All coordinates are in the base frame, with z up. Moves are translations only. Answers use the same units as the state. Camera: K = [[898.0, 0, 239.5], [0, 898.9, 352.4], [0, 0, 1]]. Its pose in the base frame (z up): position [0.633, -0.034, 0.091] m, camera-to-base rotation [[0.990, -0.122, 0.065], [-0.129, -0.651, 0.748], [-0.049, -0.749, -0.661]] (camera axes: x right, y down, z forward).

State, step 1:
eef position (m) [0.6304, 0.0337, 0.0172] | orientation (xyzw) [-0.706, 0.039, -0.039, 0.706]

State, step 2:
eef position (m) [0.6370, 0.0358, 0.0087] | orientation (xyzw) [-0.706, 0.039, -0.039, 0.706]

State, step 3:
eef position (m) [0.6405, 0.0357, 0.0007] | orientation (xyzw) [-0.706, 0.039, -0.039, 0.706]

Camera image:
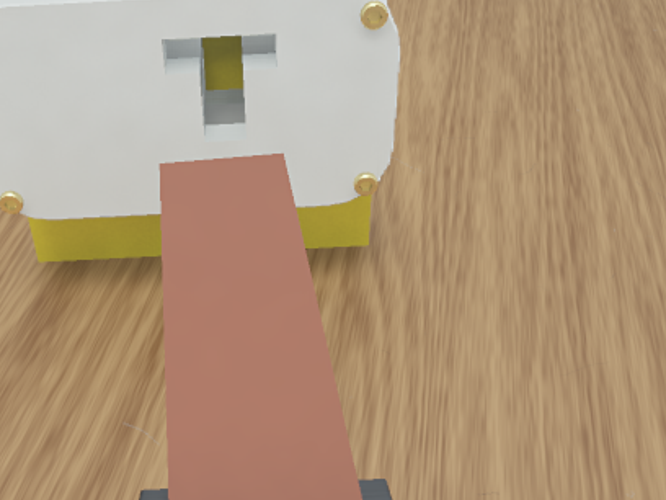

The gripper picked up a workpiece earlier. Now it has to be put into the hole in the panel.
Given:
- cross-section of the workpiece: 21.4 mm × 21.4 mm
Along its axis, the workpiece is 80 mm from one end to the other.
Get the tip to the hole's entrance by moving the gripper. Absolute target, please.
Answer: [0.6438, 0.0627, 0.0103]
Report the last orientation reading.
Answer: [-0.706, 0.039, -0.039, 0.706]
